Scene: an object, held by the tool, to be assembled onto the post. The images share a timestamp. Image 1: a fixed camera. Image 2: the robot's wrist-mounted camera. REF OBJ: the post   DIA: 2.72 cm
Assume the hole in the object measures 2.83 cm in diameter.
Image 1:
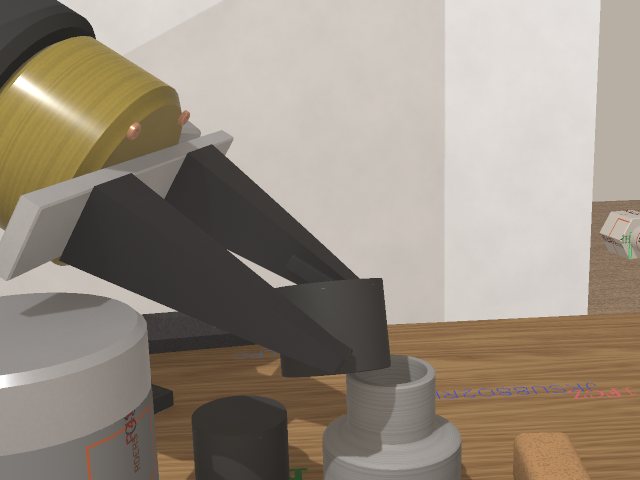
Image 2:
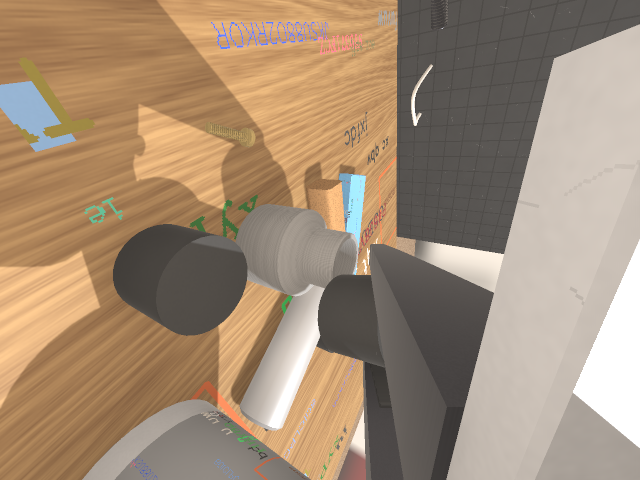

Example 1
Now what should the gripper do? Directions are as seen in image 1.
Swing the object's tail end 4° right and 18° toward the camera, pivoting on its leading end. Move the object 16.0 mm right and 13.5 mm away from the camera. Then slide it straight on.
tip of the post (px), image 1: [390, 370]
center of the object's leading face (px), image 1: [336, 371]
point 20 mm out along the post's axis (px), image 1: [389, 307]
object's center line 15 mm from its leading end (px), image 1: [331, 319]
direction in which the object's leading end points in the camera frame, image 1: [0.09, 0.99, -0.09]
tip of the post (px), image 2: [346, 262]
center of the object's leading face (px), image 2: [343, 312]
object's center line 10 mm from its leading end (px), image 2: [363, 315]
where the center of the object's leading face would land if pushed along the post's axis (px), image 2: [332, 308]
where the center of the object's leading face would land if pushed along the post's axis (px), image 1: [336, 388]
